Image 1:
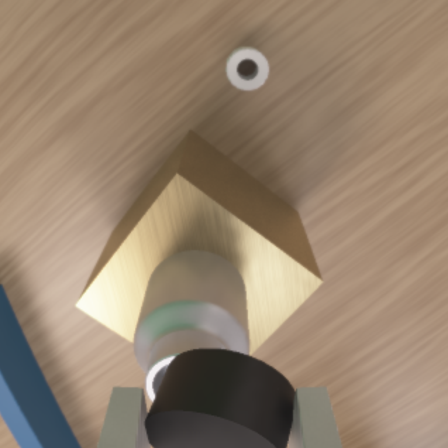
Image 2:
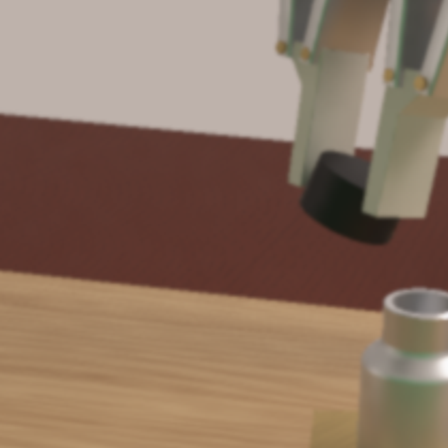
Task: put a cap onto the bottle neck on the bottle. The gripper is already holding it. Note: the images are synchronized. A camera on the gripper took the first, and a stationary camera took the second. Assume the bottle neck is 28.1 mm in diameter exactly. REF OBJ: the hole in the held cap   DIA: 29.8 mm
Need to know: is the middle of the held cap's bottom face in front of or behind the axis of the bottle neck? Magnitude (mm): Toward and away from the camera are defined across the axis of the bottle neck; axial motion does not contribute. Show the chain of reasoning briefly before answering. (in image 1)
Image 1: leading end at (230, 389), bottle neck at (187, 388)
Image 2: leading end at (344, 220), bottle neck at (424, 302)
Let g be the gap along the axis, d the offset away from image 1's camera, and s the offset to the right in image 1
s ≈ 12.2 mm
In image 1 it looks -0.6 mm out along the axis: 0.65 g + 0.76 d - 0.04 s = -0.6
In image 2 it looks 25.9 mm out along the axis: 0.94 g + 0.22 d + 0.27 s = 25.9
Solving: g = 30.1 mm, d = -25.9 mm
Answer: 25.9 mm in front
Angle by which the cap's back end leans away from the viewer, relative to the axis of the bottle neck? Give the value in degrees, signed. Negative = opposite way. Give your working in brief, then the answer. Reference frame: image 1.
Leading end at (230, 389)
10 mm back along its center line: (220, 423)
If it were straight, that would be at (231, 417)
The difference has a component of 8.5 px away from the viewer
At about 3.0 px/mm, that's 8.5 / 3.0 = 2.8 mm
Its back end leans asin(2.8 / 10) = 16° that way, so its leading end points toward the viewer
Answer: 16
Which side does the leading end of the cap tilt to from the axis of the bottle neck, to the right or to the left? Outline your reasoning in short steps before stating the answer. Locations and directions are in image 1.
Leading end at (230, 389)
10 mm back along its center line: (220, 423)
If it were straight, that would be at (231, 417)
The difference has a component of 10.3 px to the left
At about 4.27 px/mm, that's 10.3 / 4.27 = 2.4 mm
Its back end leans asin(2.4 / 10) = 14° that way, so its leading end points to the right
Answer: right
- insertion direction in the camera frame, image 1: [0.01, -0.37, 0.93]
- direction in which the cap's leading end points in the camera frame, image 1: [0.26, -0.59, 0.76]
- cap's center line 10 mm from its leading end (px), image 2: (357, 194)
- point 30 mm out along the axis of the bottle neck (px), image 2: (429, 219)
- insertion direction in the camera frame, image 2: [-0.07, 0.96, 0.26]
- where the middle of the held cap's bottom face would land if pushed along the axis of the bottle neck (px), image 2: (341, 305)
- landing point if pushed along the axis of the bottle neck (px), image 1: (229, 323)
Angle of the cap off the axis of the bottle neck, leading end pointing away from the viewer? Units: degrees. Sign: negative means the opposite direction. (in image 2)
2
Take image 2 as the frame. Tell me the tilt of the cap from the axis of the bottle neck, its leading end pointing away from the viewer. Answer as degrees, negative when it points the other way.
2
